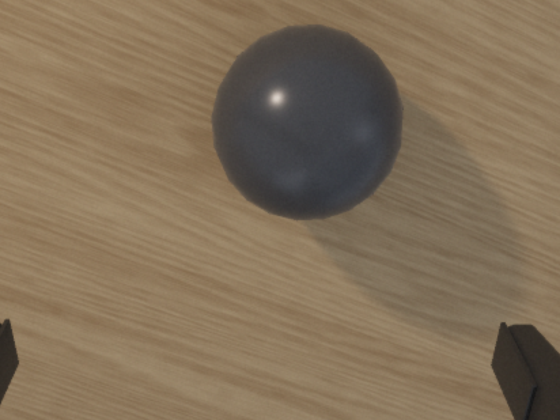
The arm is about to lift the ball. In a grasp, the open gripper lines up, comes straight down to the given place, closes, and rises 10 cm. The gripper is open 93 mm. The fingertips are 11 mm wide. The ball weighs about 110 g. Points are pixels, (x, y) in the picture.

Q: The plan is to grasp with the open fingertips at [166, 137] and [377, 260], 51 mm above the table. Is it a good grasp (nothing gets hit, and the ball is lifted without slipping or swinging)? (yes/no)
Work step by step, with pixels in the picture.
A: Way in: clear.
The fingers overlap it by 12 mm from their tips.
They meet a corner or a slope.
That's too steep for friction to hold.
Answer: no
